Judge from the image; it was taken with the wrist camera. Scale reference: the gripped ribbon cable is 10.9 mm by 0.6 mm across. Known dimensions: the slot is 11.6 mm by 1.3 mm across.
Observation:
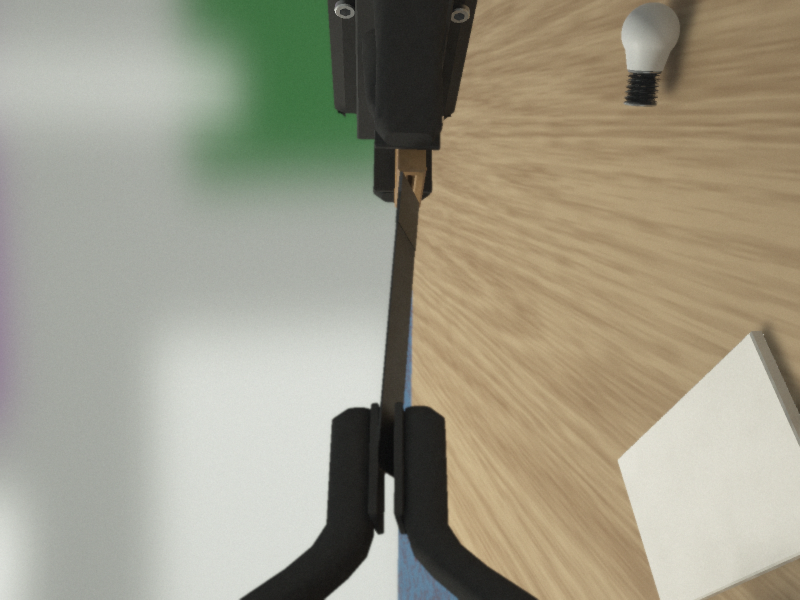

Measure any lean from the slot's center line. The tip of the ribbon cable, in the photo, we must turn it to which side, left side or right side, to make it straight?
left
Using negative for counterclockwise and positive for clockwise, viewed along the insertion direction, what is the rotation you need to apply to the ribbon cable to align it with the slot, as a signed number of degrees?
+19°
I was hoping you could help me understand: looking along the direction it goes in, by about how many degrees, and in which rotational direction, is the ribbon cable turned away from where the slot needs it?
19° counterclockwise
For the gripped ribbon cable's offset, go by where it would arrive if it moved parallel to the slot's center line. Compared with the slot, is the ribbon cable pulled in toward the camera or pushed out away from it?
Pulled in
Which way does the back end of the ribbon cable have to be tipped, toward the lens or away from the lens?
Away from the lens
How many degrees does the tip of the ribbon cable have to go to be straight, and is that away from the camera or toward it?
4°, toward the camera
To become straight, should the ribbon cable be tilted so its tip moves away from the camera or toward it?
It should be tilted so its tip moves toward the camera.
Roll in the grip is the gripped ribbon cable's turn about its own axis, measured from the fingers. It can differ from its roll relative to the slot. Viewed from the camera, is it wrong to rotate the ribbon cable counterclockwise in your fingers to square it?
Yes
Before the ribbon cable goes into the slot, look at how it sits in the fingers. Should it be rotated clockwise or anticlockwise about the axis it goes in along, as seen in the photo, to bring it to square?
It should be rotated clockwise.
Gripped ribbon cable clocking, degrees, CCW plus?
+12°
